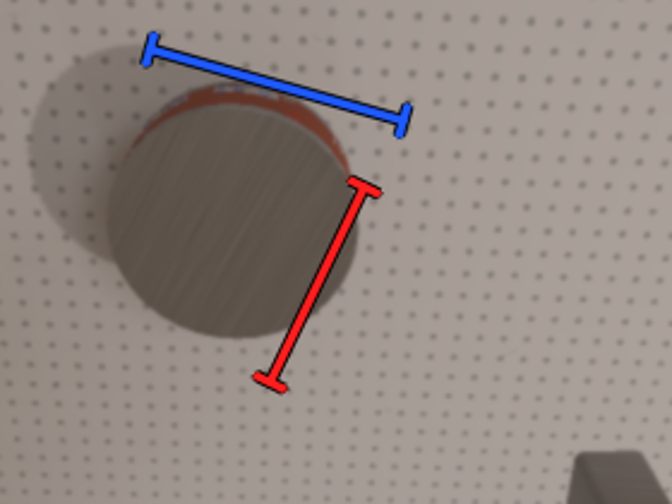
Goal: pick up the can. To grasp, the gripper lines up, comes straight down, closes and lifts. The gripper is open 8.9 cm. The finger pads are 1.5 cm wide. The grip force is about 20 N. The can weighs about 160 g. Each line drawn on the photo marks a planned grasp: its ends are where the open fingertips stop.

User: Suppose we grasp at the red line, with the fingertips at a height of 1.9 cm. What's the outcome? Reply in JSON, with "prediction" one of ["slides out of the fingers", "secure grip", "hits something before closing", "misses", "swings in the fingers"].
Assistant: {"prediction": "hits something before closing"}
